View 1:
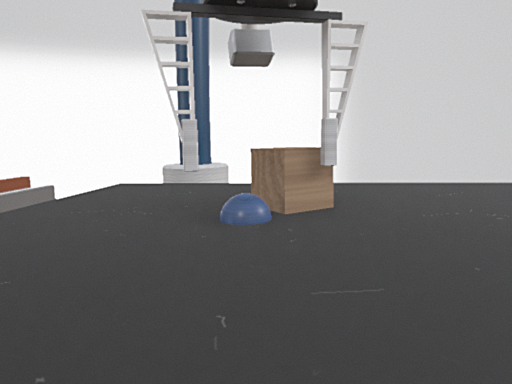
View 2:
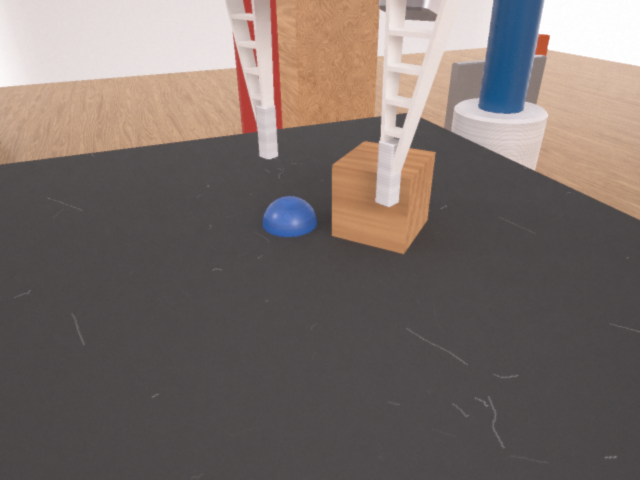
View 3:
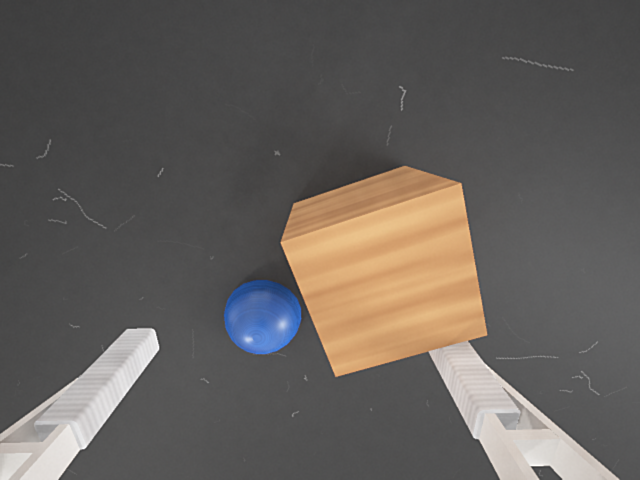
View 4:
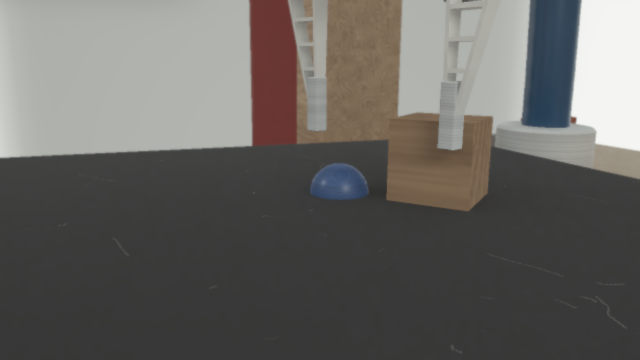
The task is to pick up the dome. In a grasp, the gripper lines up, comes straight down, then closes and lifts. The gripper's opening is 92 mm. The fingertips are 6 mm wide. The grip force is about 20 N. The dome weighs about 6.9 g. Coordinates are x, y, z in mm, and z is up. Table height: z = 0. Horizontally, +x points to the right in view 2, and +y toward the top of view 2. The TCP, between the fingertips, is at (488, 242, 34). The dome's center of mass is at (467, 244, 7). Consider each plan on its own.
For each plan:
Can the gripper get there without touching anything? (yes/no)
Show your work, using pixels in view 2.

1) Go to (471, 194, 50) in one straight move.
Path of the gripper's tip: (321, 176) to (289, 183)
Height above the table: 34 mm to 50 mm
Nothing is in the way.
Answer: yes

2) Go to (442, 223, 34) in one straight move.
Path of the gripper's tip: (321, 176) to (242, 190)
Height above the table: 34 mm to 34 mm
Nothing is in the way.
Answer: yes

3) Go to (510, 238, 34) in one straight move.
Path of the gripper's tip: (321, 176) to (358, 178)
Height above the table: 34 mm to 34 mm
After 1 mm, a finger hits the wooden cube at (390, 175).
Answer: no
